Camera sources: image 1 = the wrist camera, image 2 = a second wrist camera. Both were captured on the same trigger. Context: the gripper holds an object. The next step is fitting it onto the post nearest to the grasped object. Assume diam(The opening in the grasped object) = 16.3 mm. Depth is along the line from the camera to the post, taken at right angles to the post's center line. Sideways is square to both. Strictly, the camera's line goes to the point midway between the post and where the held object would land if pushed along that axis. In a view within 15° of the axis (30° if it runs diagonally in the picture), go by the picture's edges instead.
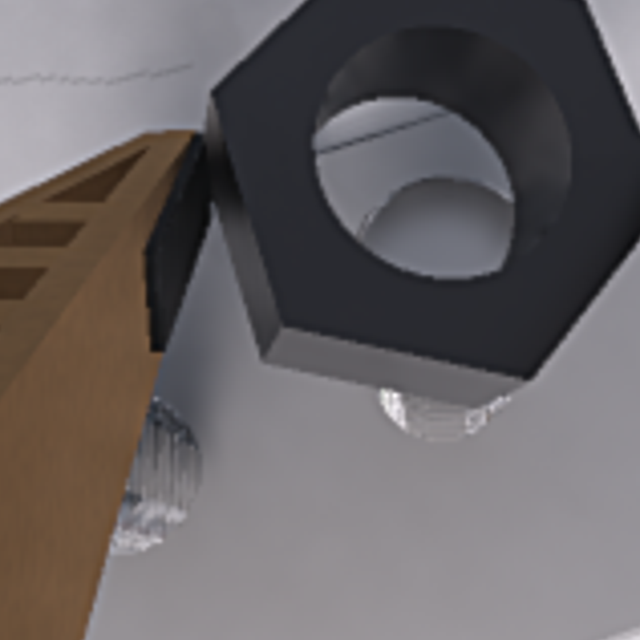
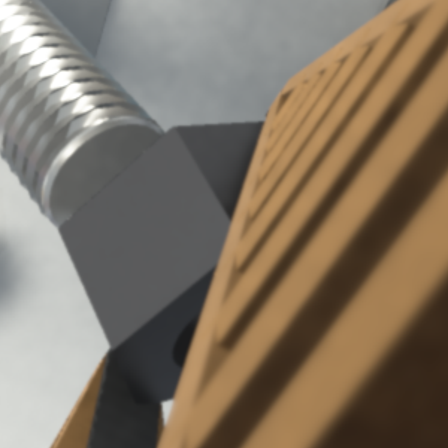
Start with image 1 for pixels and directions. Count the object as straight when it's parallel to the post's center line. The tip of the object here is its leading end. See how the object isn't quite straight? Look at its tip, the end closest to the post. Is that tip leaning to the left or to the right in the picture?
Left

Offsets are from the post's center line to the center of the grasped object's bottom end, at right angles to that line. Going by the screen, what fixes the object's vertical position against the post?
Bring it lower

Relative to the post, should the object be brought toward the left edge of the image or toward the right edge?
It should be brought toward the right edge.

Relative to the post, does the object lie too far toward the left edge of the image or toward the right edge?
It lies too far toward the left edge.
